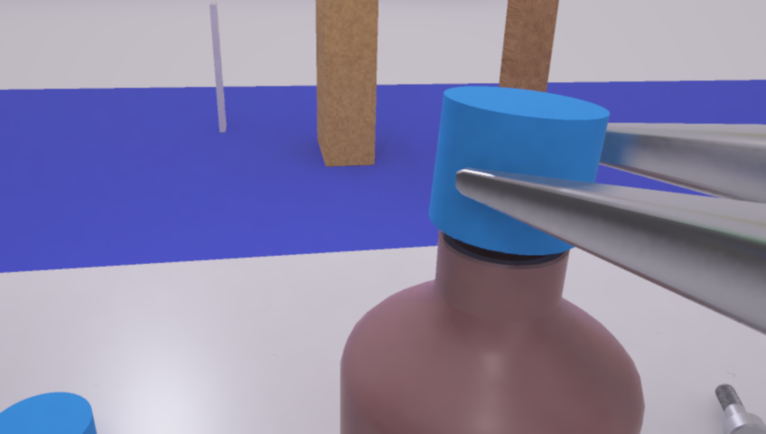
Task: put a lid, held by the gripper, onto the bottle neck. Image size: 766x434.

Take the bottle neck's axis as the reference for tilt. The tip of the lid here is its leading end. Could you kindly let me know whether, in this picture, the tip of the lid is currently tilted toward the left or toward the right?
The tip is tilted toward the left.
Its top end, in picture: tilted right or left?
right
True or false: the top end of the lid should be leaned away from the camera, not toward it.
False
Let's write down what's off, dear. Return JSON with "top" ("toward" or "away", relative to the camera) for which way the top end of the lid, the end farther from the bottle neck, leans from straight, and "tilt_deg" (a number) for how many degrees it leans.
{"top": "away", "tilt_deg": 4}
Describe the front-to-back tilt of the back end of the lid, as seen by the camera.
Leaning away from the camera
